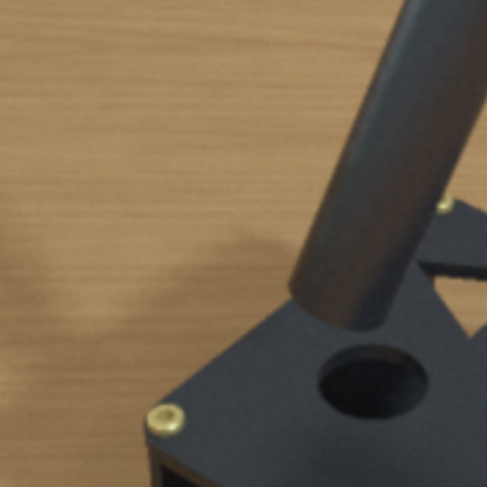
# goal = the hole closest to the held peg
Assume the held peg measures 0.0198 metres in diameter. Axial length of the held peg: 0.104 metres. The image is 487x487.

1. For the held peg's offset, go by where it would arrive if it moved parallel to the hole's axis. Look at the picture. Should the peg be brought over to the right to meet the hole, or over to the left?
right
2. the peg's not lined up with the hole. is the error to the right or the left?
to the left
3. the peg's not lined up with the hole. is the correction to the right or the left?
to the right
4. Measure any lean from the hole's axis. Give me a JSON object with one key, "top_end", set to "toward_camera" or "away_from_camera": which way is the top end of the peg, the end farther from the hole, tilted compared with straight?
{"top_end": "away_from_camera"}
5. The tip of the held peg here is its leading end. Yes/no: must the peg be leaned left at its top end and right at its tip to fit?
yes
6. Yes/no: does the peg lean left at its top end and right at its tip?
no
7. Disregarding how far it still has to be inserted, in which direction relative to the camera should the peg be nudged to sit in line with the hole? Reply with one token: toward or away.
away
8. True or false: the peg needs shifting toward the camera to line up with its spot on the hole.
False
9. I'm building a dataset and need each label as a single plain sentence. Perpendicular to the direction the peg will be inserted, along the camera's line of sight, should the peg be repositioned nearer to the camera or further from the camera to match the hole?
It should be repositioned further from the camera.
